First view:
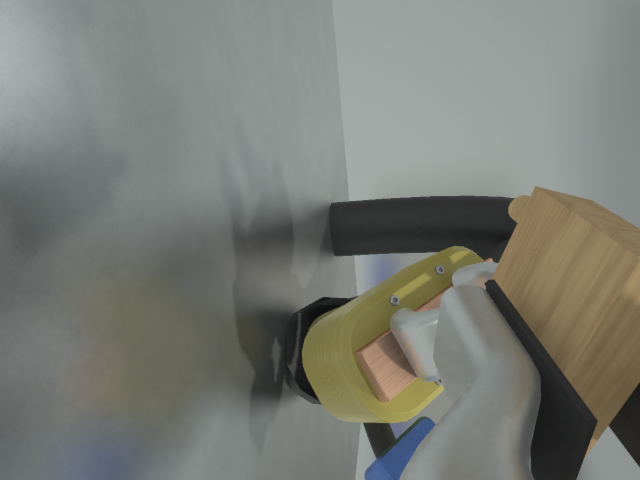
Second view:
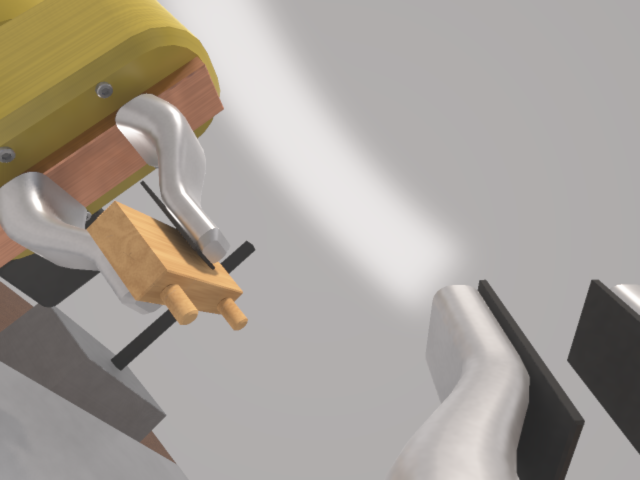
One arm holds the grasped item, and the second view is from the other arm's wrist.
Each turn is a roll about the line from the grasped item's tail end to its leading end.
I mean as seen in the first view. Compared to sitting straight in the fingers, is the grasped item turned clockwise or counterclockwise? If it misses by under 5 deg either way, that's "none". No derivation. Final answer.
Clockwise
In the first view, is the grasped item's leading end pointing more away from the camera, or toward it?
Away
